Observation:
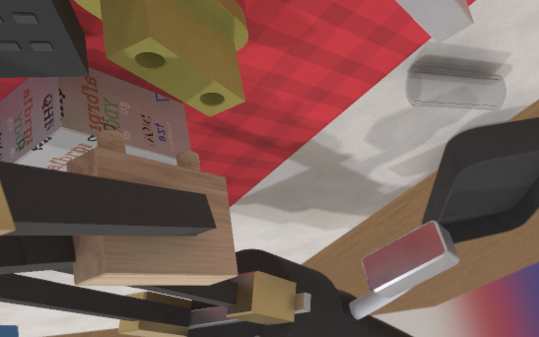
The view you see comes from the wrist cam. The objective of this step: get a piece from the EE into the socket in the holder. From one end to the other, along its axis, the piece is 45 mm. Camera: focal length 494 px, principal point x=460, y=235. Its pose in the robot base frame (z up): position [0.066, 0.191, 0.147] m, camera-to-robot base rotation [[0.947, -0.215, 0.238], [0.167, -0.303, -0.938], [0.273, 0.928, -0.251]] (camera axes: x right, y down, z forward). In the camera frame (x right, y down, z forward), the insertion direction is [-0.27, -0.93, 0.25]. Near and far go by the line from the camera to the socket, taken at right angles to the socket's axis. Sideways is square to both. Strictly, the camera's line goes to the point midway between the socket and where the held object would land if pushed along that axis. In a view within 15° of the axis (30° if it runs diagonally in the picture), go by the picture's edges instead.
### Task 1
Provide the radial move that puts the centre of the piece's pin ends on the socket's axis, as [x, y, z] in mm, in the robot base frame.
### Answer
[14.1, 7.6, 0.0]

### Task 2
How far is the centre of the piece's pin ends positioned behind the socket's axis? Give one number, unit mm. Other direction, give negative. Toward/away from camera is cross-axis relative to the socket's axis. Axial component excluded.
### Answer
11.1

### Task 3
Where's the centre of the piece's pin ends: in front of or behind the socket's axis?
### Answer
behind

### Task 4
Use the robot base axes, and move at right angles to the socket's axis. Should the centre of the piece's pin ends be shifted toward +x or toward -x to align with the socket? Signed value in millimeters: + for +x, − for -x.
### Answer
14.1

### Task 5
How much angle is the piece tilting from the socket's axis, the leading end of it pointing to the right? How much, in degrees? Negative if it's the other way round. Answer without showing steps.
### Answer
2

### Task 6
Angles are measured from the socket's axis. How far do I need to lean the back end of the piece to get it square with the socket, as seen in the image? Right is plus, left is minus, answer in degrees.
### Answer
2°

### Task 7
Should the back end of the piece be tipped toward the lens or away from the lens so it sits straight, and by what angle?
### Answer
Toward the lens, 6°

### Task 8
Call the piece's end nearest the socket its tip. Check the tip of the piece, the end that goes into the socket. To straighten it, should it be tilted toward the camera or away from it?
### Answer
Away from it

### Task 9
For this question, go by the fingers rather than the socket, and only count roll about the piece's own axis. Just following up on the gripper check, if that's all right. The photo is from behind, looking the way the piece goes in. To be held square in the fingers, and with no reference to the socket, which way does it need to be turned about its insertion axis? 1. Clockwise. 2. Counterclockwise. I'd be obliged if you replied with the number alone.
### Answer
1

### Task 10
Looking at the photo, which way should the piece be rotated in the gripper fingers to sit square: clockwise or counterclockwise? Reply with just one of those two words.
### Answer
clockwise

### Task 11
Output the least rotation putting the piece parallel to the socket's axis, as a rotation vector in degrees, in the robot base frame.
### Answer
[-5, 3, 0]

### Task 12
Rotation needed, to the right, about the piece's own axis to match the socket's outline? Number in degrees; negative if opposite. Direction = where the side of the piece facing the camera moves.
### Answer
10

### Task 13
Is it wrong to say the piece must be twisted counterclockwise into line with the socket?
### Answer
Yes
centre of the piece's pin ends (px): x=151, y=144
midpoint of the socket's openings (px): x=183, y=82
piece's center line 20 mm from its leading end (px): x=157, y=203
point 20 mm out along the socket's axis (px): x=192, y=136
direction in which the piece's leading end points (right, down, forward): [-0.21, -0.96, 0.18]
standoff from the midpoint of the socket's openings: 16.2 mm
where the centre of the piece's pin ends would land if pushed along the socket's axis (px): x=146, y=101
